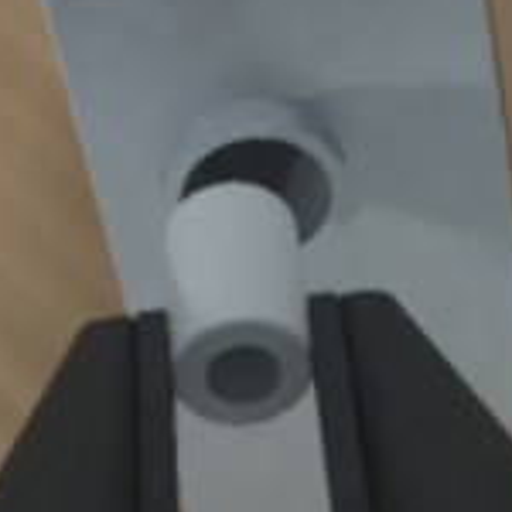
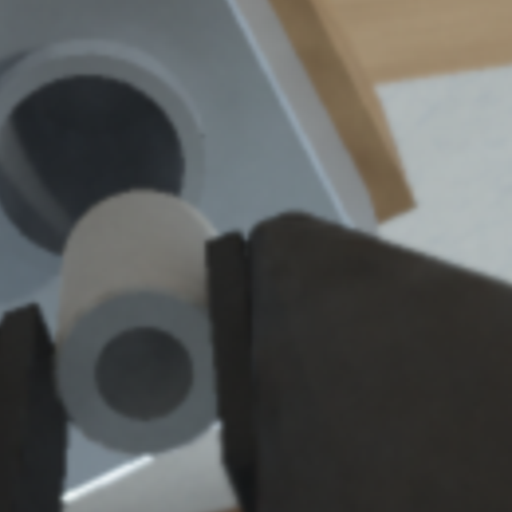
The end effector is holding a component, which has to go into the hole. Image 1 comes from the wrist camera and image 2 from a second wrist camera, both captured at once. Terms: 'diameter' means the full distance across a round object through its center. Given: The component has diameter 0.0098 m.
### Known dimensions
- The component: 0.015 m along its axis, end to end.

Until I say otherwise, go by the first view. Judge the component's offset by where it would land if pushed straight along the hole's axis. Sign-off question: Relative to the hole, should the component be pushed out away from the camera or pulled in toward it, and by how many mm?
Out away from the camera, 4 mm

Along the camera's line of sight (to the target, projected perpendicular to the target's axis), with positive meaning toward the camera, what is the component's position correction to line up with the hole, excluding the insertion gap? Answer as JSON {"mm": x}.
{"mm": -4}

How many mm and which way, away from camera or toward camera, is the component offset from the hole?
4 mm toward the camera.

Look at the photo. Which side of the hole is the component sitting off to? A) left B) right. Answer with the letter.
A
